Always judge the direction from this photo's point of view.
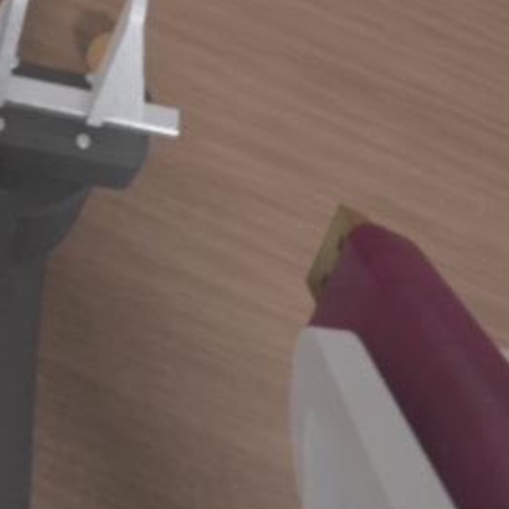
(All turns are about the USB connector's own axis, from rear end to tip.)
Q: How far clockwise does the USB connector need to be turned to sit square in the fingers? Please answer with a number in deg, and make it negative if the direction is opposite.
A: -18
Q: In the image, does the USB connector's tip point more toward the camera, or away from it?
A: away
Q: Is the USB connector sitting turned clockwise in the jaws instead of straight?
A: yes
